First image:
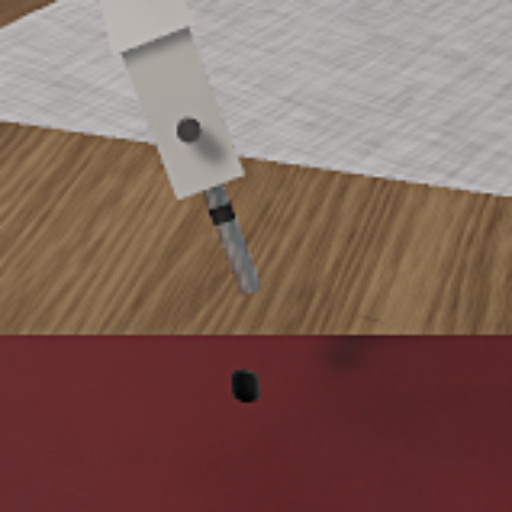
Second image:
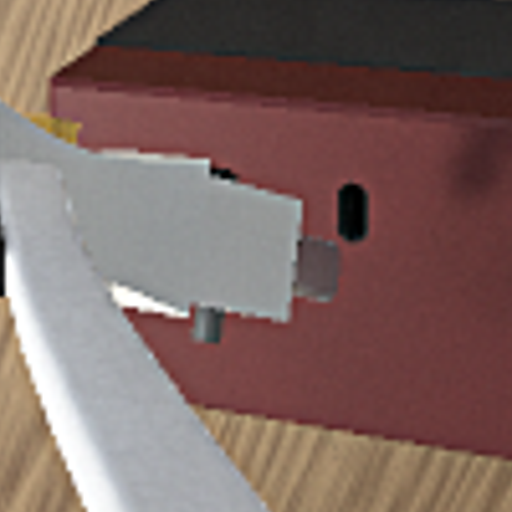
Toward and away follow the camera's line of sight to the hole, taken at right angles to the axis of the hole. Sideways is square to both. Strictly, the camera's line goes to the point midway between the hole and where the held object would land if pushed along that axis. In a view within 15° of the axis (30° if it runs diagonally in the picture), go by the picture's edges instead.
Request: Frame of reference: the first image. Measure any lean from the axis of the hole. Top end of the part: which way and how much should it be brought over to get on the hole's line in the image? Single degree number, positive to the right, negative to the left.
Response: 23°
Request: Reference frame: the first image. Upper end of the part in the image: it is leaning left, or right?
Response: left
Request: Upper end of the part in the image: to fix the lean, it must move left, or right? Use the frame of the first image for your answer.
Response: right
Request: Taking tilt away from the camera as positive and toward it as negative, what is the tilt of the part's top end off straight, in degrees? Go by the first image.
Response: +22°
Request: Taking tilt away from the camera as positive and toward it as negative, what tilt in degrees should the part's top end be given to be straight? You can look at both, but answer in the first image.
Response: -22°
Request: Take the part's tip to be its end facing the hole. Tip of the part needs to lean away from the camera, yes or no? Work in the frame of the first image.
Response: Yes
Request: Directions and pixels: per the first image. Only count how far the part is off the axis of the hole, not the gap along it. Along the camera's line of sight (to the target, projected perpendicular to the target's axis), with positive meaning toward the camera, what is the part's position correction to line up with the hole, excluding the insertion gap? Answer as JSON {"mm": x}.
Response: {"mm": -1.8}
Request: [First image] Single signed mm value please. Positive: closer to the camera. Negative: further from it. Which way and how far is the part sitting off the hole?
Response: 1.8
